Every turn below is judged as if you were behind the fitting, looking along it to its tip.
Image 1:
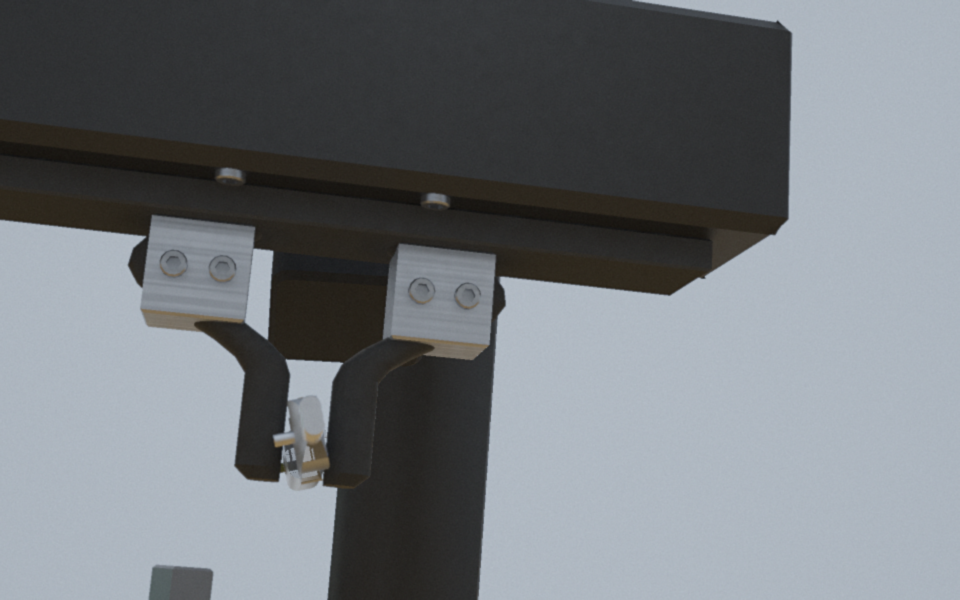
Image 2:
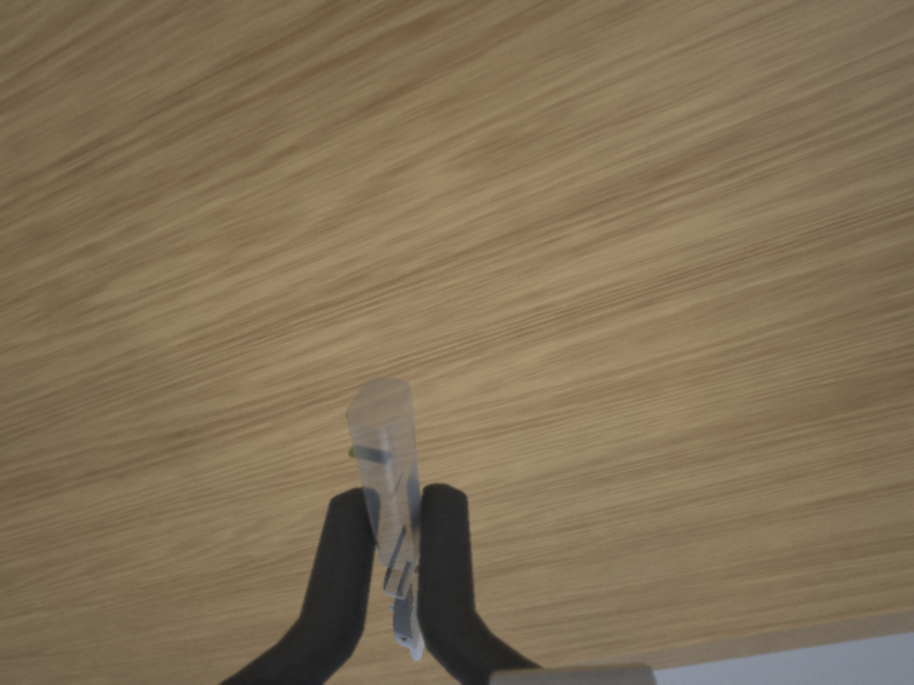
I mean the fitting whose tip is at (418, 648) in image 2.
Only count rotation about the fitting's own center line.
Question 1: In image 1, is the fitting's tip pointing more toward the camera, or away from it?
toward
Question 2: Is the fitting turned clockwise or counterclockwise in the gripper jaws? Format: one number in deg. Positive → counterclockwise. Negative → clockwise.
-16
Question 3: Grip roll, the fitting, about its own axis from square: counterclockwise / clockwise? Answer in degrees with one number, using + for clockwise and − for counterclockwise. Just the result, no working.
16
